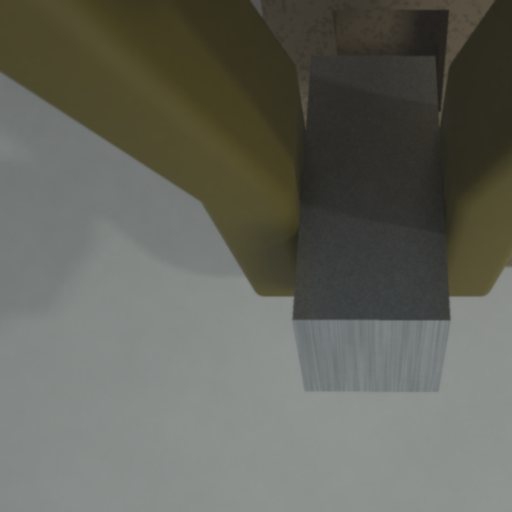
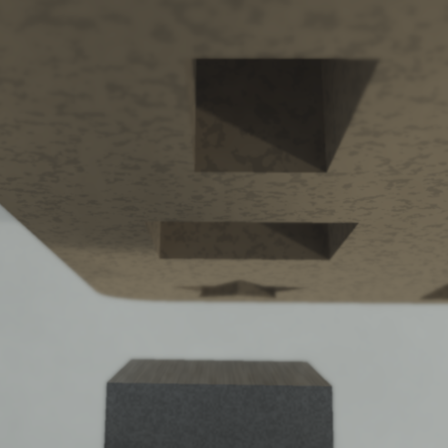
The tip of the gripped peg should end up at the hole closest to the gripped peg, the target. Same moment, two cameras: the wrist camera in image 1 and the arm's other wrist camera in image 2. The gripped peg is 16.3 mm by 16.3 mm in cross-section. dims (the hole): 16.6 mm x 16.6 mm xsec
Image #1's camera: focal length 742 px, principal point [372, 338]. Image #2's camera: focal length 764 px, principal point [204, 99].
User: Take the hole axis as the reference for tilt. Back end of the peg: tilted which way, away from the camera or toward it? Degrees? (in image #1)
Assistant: Away from the camera, 8.8°
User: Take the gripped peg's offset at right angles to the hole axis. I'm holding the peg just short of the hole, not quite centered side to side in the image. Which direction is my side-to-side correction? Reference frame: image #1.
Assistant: Rightward.
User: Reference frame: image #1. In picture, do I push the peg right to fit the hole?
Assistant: Yes
